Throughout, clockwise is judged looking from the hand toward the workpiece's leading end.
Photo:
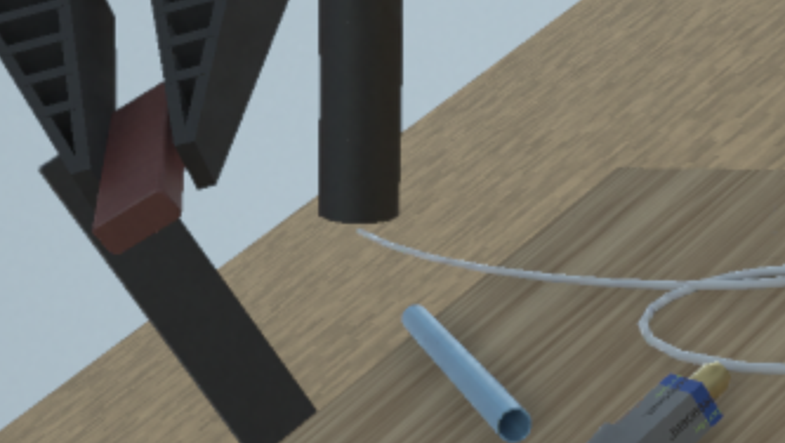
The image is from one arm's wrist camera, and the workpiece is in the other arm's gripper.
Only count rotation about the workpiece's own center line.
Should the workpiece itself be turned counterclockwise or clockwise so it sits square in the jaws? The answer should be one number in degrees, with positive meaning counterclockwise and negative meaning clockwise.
18
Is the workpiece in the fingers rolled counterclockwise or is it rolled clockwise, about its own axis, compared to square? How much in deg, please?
Clockwise, 18°
